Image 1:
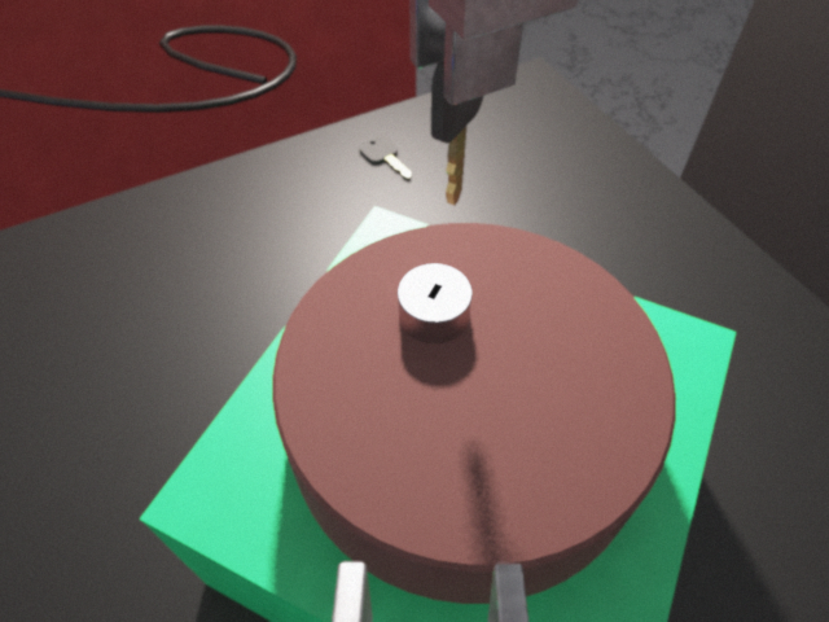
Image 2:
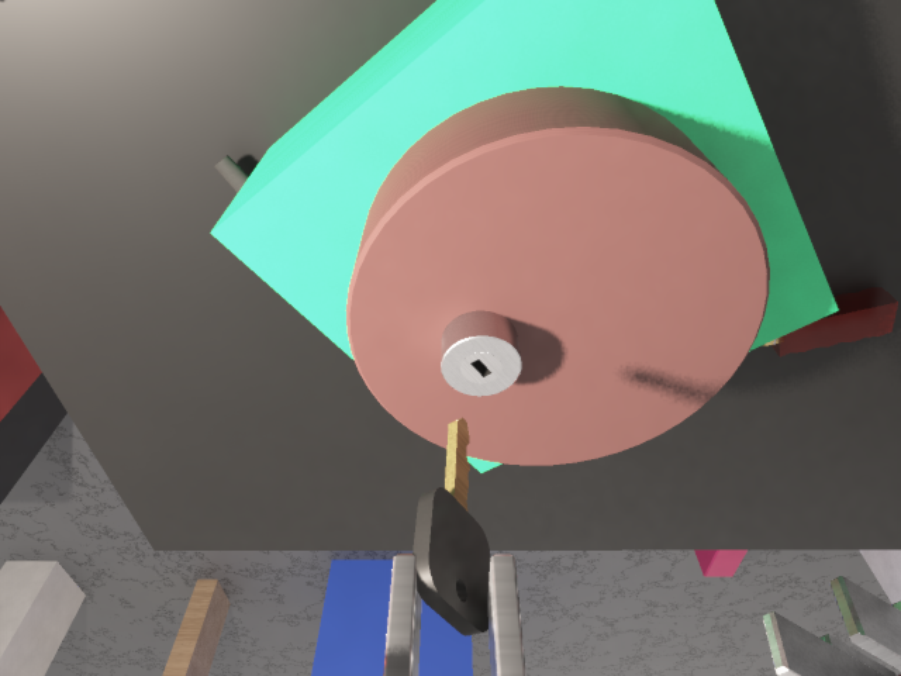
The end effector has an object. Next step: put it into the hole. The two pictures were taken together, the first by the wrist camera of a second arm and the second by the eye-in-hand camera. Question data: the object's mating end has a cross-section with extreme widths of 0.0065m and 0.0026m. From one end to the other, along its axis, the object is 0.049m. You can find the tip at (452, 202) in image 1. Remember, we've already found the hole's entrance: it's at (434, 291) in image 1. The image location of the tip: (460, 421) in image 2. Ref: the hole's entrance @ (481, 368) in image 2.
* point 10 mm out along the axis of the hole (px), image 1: (435, 271)
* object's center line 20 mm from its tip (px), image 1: (456, 146)
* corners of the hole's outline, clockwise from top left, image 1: (435, 282), (443, 285), (434, 300), (425, 297)
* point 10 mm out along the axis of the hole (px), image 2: (482, 391)
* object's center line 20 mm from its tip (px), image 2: (457, 486)
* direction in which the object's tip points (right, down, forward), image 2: [0.05, -0.60, 0.80]
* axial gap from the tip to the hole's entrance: 30 mm
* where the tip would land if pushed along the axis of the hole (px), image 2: (459, 345)
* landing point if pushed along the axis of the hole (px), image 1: (449, 268)
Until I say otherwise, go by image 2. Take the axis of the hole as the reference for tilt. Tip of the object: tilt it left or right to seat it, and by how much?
Left by 2°
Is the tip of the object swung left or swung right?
It's swung right.
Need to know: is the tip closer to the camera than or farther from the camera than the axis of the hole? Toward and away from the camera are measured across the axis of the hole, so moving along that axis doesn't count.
closer
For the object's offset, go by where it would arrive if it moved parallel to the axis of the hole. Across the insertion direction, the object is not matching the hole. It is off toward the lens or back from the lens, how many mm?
Toward the lens, 9 mm.
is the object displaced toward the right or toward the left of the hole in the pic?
toward the left
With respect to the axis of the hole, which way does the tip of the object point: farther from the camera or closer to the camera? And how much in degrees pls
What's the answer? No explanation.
2° farther
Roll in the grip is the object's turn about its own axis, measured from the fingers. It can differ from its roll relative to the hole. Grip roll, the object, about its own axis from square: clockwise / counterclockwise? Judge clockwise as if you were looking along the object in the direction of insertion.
counterclockwise
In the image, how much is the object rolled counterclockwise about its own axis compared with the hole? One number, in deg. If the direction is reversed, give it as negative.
-5
